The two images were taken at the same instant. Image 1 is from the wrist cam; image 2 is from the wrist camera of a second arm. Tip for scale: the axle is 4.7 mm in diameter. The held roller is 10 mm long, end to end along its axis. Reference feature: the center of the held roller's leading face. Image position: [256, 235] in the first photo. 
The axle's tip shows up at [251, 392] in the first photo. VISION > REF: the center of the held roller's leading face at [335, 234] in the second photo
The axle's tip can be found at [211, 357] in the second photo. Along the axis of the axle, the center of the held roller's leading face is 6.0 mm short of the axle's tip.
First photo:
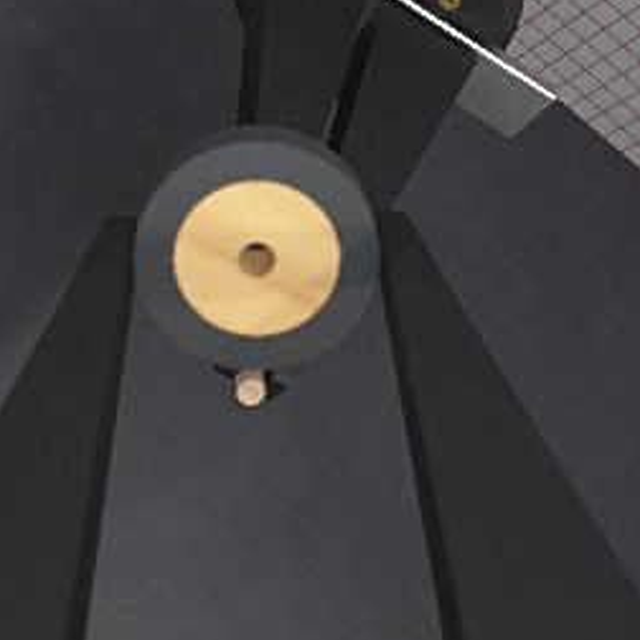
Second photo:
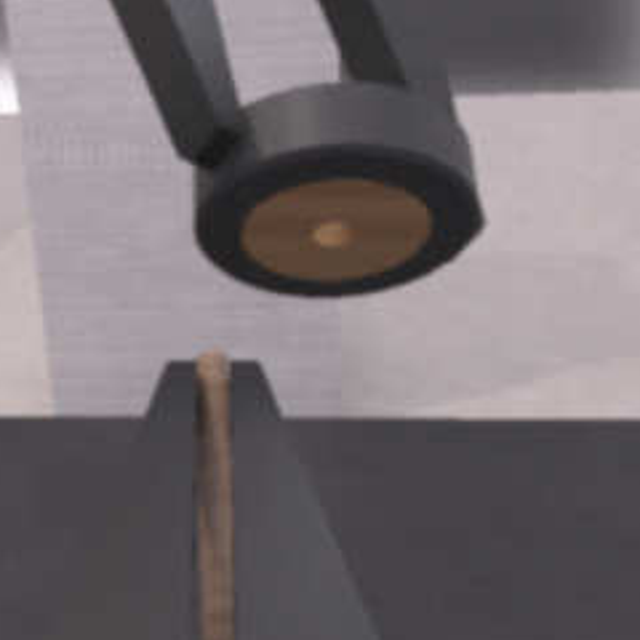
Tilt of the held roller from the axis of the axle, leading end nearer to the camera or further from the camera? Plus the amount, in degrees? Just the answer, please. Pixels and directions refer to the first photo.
1° nearer
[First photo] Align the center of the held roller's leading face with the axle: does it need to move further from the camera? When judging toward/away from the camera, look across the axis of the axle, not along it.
Yes
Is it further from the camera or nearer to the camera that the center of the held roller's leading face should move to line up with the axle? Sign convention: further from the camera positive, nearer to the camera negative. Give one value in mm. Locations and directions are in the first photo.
+30
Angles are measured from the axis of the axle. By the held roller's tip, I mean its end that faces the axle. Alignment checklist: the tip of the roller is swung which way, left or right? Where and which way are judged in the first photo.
right
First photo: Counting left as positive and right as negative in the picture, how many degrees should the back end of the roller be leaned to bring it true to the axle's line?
-4°
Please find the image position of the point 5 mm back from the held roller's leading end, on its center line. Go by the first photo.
[256, 247]
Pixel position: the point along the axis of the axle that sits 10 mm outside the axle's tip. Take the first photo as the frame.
[254, 424]
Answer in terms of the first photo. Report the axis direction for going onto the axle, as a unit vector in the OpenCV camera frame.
[-0.07, -0.23, 0.97]
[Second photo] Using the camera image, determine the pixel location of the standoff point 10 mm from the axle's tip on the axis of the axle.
[209, 296]
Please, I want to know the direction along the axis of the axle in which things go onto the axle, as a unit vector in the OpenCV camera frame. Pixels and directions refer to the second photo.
[0.03, 0.90, -0.43]
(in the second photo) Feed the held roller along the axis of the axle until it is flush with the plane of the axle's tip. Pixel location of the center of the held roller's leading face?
[339, 276]
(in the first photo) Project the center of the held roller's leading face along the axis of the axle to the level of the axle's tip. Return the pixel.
[254, 222]
